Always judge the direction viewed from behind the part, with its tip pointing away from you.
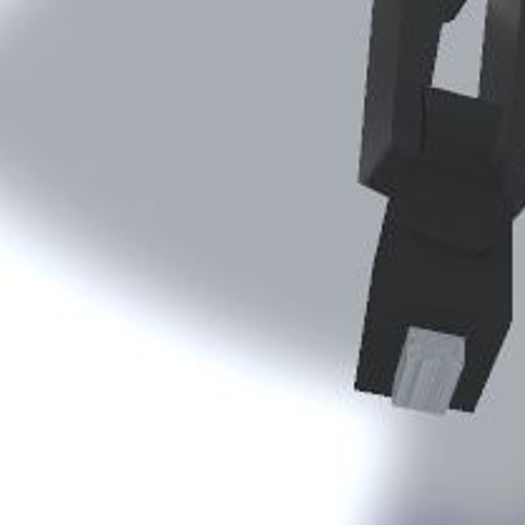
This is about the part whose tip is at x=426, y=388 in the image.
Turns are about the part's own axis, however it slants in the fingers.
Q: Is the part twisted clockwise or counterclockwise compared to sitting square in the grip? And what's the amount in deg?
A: Clockwise, 16°
